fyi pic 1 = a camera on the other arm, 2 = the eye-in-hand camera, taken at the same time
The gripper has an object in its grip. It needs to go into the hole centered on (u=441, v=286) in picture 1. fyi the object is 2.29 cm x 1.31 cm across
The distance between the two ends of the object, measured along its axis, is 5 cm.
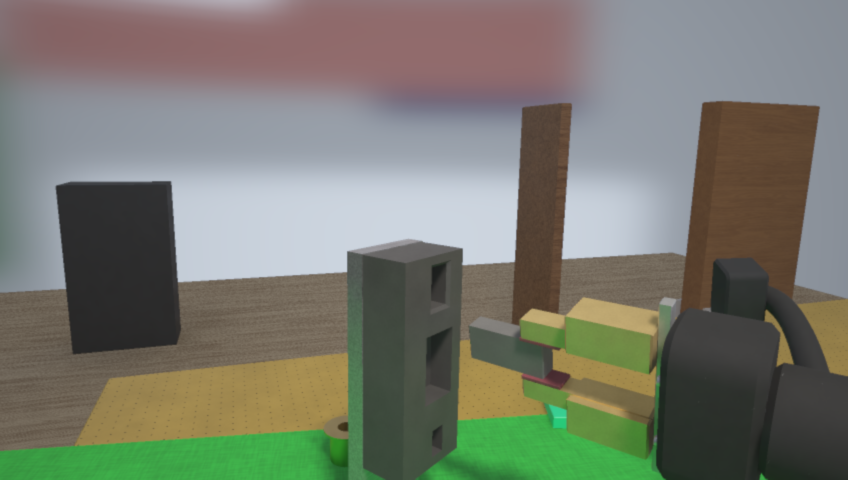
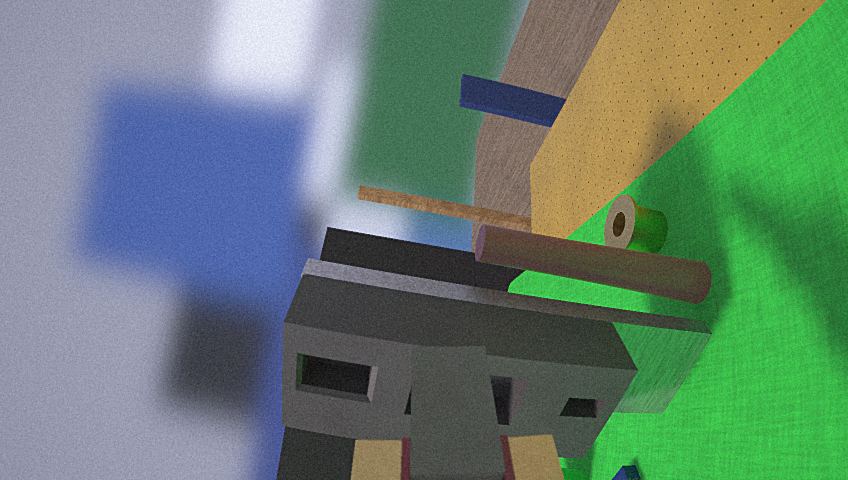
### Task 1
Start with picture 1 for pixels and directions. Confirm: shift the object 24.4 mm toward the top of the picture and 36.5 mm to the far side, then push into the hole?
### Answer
No. That move goes the wrong way. Roll the object 12 deg clockwise, as seen from its rear end. Shift the object 24.4 mm toward the top of the picture and 36.5 mm to the near side. Then guide it straight in.
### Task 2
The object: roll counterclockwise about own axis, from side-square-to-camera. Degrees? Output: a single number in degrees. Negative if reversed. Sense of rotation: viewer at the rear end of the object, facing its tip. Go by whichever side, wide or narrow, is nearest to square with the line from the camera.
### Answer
35
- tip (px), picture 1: (475, 336)
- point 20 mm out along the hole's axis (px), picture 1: (469, 293)
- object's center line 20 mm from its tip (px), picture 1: (502, 344)
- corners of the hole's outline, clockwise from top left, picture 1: (433, 268), (449, 263), (448, 304), (432, 310)
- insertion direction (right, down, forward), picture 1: [-0.79, -0.12, 0.60]
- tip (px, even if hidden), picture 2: (447, 360)
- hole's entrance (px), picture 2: (335, 379)
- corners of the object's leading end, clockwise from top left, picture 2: (414, 347), (482, 346), (479, 372), (415, 373)
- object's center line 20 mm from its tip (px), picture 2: (451, 405)
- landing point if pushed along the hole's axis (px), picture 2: (446, 342)
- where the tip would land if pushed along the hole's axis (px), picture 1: (462, 333)
